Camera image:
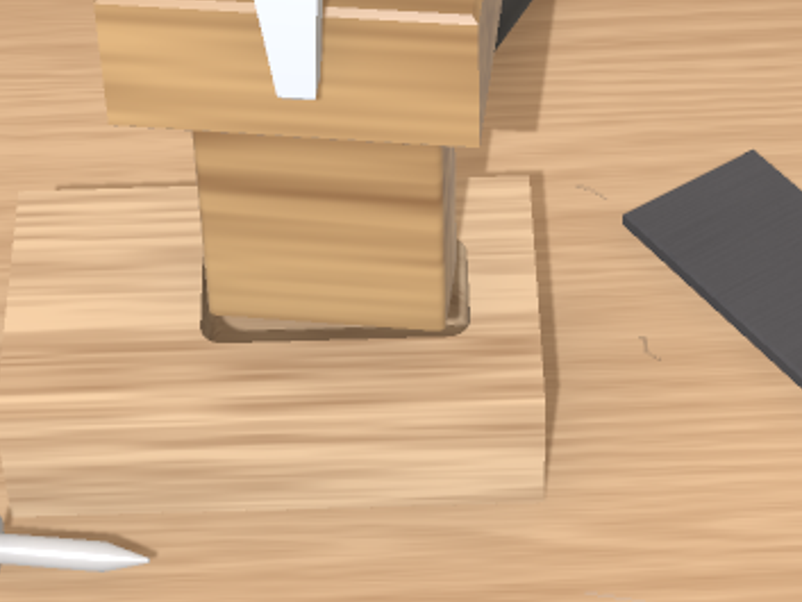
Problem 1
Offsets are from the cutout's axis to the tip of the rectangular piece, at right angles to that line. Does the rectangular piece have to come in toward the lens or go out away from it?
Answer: in

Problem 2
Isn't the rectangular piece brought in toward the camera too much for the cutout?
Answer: No

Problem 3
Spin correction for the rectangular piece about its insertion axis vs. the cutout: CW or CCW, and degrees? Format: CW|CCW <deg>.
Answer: CCW 8.0
